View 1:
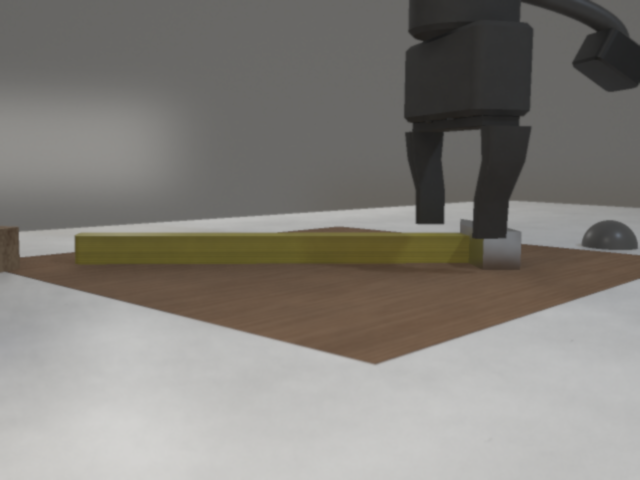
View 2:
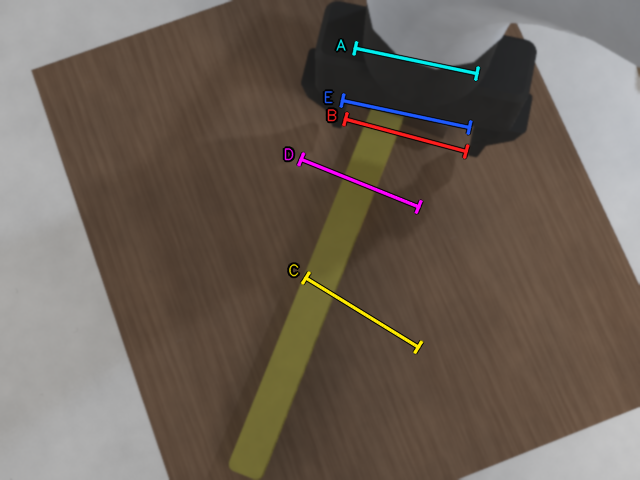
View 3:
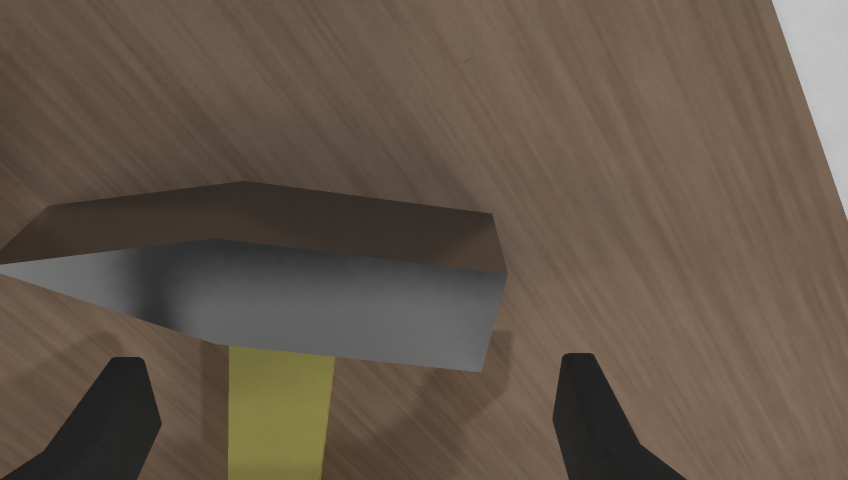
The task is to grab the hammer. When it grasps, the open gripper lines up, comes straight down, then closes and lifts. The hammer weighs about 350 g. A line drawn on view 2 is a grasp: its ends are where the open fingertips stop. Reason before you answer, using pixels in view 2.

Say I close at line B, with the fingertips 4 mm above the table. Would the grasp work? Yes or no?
Open fingertips: (345, 119) and (466, 151)
Way in: clear.
The fingers overlap it by 19 mm from their tips.
Width at the pads: 50 mm
Once gripped, the pads press on it about 5° from head-on.
Weight: about 350 g
Center of mass: (387, 125), 9 mm horizontally from the middle of where it's gripped
The pads can hold that.
Answer: Yes
